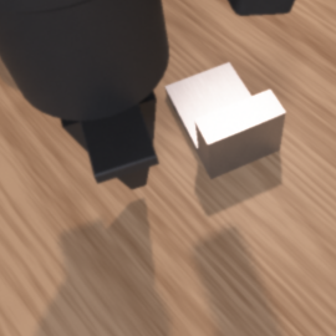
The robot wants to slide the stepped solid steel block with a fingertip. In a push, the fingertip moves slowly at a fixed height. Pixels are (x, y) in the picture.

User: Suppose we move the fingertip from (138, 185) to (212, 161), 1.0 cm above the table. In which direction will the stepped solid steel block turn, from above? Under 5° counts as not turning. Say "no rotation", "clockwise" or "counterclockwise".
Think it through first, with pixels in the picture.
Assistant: In the picture, it goes mostly right.
The center of mass is at (228, 123).
The push's line passes below the center of mass.
Pushing right, below the center of mass, turns it counterclockwise.
Answer: counterclockwise
